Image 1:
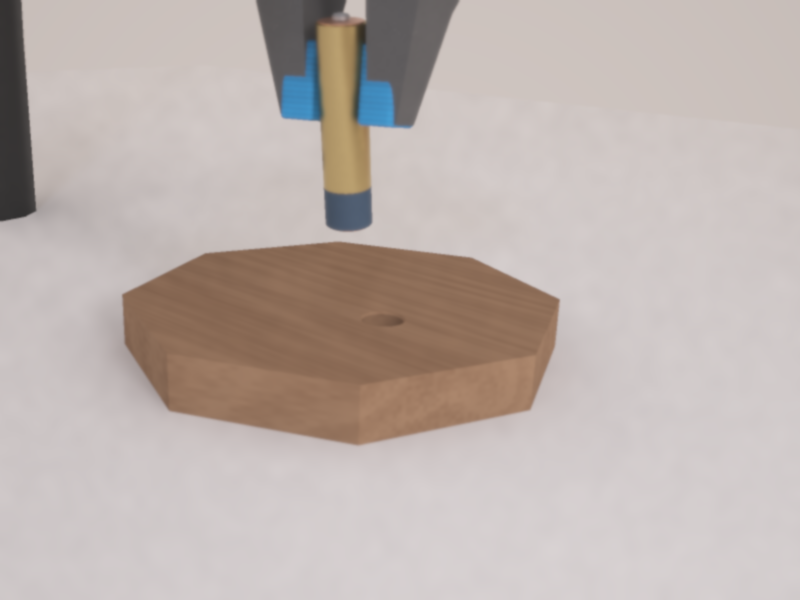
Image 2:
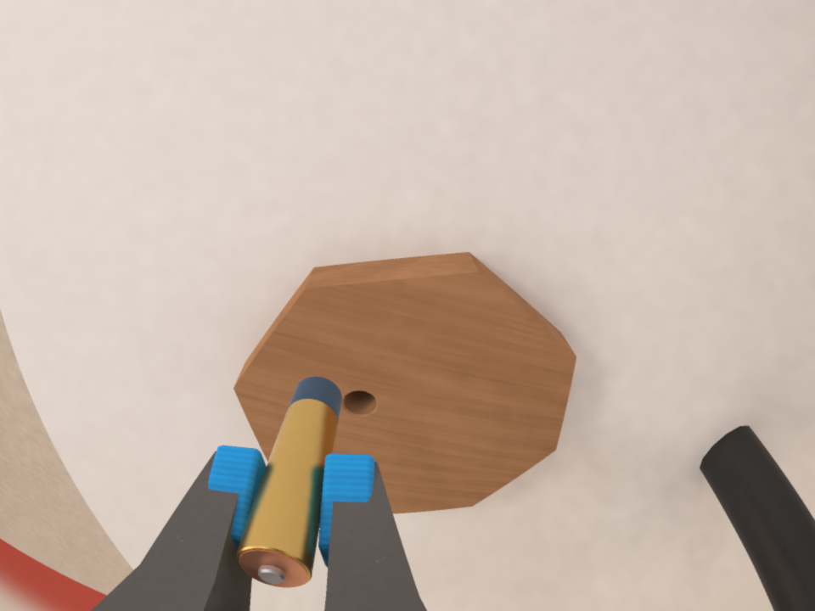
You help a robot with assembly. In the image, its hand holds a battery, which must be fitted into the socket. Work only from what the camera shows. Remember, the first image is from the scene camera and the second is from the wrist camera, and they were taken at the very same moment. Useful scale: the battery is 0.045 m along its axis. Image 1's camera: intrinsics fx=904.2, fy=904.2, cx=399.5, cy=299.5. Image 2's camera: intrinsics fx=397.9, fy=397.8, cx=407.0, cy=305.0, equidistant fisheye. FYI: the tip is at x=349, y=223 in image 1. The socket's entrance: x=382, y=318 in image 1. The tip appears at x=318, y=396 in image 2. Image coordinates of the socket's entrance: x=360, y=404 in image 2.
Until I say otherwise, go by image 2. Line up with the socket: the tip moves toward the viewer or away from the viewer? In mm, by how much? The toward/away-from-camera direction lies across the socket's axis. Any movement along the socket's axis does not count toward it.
32.9 mm away

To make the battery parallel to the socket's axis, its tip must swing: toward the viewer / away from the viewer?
toward

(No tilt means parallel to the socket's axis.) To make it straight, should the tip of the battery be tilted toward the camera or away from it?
The tip should be tilted 9° toward the camera.

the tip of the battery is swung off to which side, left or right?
right

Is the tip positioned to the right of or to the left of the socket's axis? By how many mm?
11.2 mm left

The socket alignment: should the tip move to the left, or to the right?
right

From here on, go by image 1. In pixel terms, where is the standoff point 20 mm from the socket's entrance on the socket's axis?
x=385, y=247

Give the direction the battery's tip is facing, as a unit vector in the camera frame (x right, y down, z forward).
[0.01, 0.89, 0.45]

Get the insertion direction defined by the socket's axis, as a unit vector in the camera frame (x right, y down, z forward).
[-0.05, 0.95, 0.31]

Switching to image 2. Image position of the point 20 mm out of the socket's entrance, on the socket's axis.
x=356, y=449

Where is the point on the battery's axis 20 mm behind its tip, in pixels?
x=301, y=457

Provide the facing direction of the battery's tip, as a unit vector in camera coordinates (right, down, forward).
[-0.04, -0.34, 0.94]

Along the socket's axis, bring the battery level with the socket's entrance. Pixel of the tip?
x=335, y=316

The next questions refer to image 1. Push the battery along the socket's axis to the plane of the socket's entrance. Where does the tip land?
x=345, y=365

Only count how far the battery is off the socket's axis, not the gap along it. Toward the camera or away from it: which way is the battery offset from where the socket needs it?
Toward

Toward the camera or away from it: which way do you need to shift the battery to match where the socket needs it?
Away

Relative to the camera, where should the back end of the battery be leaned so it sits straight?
Away from the camera

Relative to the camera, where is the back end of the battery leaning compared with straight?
Toward the camera
